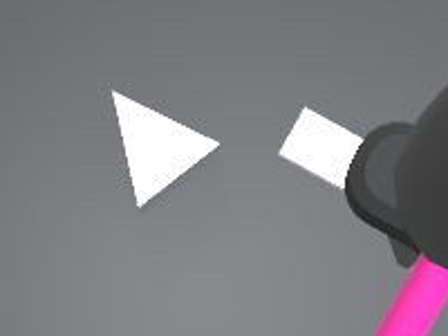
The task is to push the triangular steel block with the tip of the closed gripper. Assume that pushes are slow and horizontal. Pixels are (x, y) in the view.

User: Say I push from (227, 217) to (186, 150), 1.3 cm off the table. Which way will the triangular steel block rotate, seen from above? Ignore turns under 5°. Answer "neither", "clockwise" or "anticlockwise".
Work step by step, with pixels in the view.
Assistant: In the view, it goes mostly up.
The center of mass is at (158, 153).
The push's line passes right of the center of mass.
Pushing up, right of the center of mass, turns it counterclockwise.
Answer: anticlockwise
